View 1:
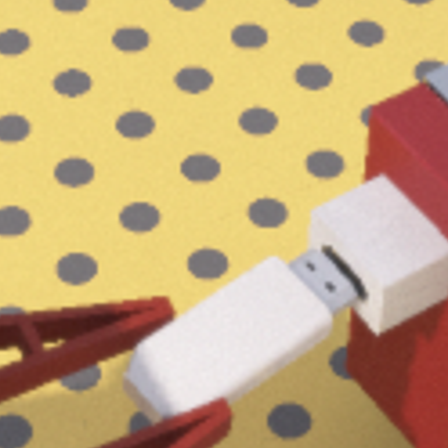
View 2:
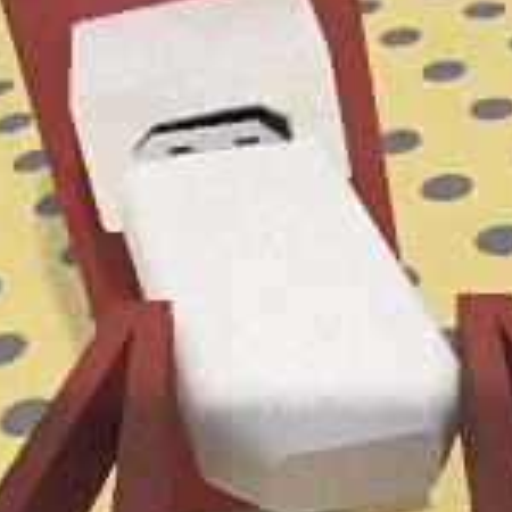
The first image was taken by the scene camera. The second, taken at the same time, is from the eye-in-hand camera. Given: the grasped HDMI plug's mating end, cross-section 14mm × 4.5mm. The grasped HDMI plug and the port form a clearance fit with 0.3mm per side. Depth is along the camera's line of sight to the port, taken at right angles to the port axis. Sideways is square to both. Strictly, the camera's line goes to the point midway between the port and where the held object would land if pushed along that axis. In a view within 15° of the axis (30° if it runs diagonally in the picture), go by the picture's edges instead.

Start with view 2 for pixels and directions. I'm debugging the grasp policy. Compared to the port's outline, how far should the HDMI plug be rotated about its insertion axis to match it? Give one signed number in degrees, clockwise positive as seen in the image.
-9°
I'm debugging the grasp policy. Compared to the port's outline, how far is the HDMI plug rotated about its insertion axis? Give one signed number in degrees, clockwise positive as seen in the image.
9°
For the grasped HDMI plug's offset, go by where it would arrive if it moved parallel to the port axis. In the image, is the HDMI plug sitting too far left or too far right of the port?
Left
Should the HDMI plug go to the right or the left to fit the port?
It should go to the right.
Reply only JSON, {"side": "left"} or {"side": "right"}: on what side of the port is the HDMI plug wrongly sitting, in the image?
{"side": "left"}
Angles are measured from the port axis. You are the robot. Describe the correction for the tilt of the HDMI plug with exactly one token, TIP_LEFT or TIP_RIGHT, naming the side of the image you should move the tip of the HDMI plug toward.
TIP_RIGHT
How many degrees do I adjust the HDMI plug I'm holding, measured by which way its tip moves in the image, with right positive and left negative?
7°
